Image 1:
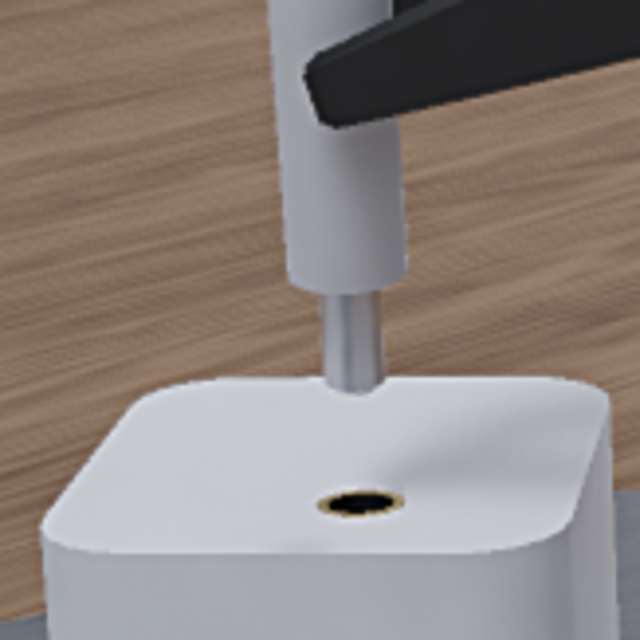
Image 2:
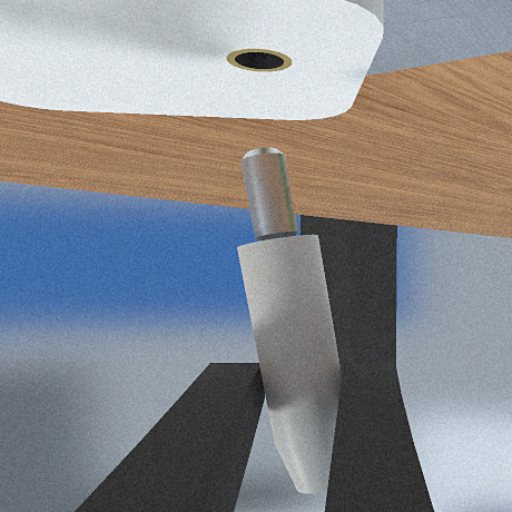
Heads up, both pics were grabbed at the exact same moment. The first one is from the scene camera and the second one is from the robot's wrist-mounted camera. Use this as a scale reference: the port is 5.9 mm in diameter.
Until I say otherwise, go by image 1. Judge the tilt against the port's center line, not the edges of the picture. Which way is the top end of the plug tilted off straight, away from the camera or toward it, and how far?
Toward the camera, 9 degrees
